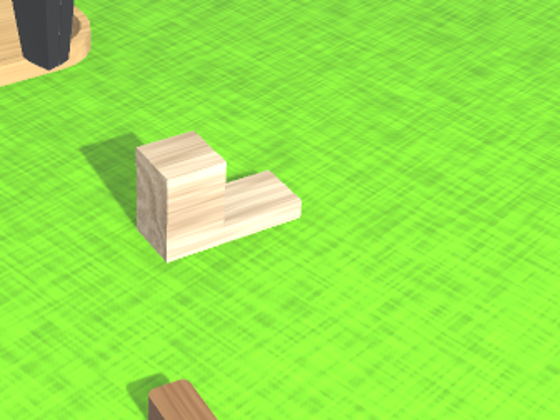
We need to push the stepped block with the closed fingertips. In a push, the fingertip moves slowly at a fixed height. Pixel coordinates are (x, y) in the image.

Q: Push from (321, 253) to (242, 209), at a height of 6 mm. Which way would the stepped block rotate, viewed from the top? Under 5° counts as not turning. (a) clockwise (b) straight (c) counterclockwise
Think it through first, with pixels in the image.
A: In the image, it goes mostly left.
The center of mass is at (196, 198). Projected to the push's height, it's at (196, 220).
The push's line passes above the center of mass.
Pushing left, above the center of mass, turns it counterclockwise.
Answer: c
